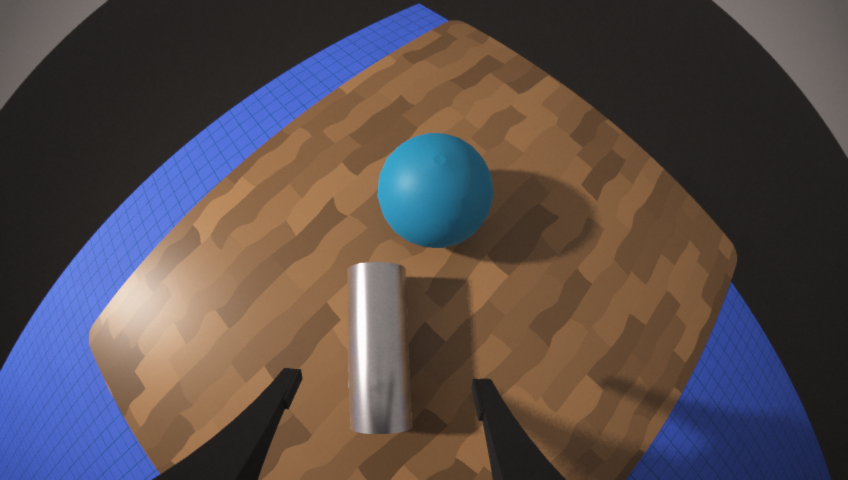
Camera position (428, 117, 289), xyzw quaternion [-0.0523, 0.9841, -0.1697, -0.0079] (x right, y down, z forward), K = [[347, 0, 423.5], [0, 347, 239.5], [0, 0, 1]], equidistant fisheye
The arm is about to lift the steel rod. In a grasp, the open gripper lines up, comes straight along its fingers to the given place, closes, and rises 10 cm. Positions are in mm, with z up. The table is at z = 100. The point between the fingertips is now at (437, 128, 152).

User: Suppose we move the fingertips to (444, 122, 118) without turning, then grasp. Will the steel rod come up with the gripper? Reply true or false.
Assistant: true
